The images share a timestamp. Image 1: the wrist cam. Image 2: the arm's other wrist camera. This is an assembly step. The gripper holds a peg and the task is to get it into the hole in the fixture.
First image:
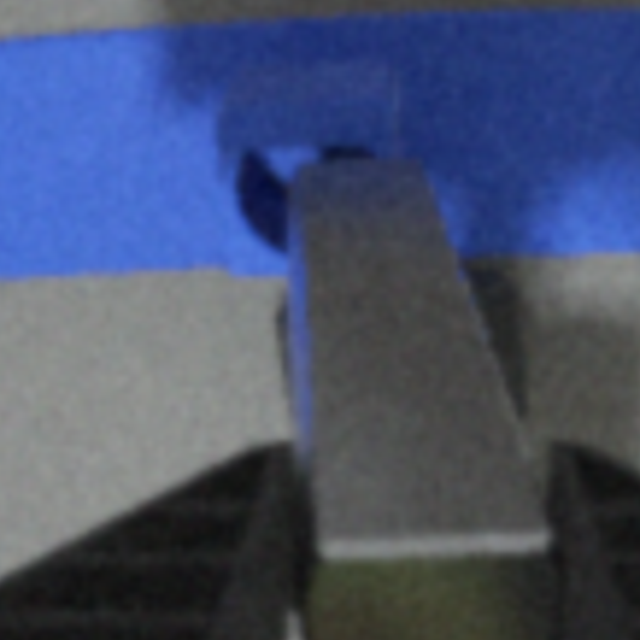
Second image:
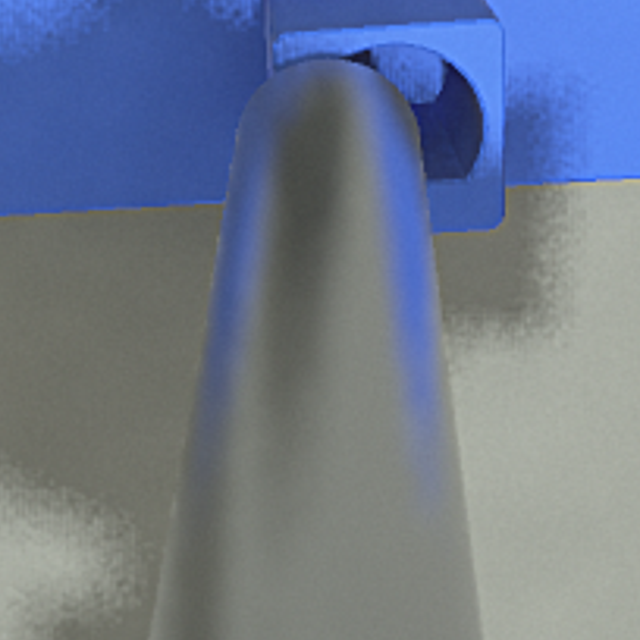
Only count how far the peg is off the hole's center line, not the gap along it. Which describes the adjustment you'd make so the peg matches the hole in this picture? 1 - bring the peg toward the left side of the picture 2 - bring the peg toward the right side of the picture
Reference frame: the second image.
2

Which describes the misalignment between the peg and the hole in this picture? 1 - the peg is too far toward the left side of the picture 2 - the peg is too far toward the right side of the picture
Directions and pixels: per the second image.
1

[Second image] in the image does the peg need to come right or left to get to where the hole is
right

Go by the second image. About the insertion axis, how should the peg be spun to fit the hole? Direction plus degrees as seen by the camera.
CCW 2°

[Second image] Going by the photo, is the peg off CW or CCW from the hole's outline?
It's off 2° CW.

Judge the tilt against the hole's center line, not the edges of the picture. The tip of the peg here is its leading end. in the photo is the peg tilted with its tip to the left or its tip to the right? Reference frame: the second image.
right

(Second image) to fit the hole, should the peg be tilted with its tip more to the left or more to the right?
left
